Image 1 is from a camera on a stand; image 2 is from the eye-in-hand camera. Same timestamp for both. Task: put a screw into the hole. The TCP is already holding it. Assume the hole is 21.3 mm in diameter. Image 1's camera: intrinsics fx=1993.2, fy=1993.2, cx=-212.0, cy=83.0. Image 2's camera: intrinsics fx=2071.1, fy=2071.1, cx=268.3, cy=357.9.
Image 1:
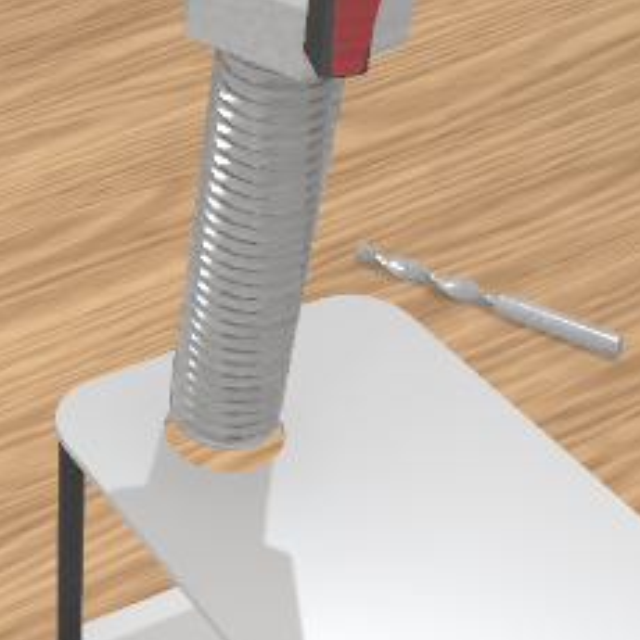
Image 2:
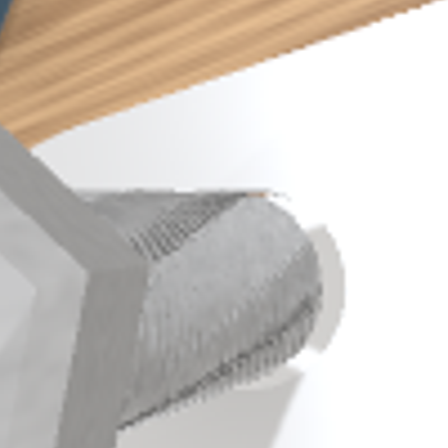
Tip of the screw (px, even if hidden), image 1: x=223, y=409
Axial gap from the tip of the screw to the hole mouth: 5.2 mm
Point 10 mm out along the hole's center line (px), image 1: x=227, y=387
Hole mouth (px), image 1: x=224, y=430
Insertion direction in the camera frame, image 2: [0.22, 0.07, 0.97]
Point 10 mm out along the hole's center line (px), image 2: x=223, y=279
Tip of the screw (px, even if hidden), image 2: x=231, y=285
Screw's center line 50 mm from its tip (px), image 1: x=256, y=208
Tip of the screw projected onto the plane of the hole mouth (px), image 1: x=222, y=431
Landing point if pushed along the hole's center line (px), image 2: x=243, y=290
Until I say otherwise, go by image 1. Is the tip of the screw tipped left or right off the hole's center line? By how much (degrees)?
Left, 3°
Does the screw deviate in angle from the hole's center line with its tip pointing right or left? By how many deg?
Left, 3°
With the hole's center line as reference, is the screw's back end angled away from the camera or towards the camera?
Towards
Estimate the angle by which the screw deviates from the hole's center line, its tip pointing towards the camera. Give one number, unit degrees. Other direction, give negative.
-8
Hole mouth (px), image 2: x=247, y=289
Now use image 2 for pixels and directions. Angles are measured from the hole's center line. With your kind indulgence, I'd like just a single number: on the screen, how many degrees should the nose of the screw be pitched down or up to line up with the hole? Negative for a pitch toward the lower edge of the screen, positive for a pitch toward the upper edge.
-9°
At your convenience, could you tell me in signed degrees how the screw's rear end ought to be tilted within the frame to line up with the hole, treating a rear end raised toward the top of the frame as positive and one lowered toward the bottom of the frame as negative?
+9°
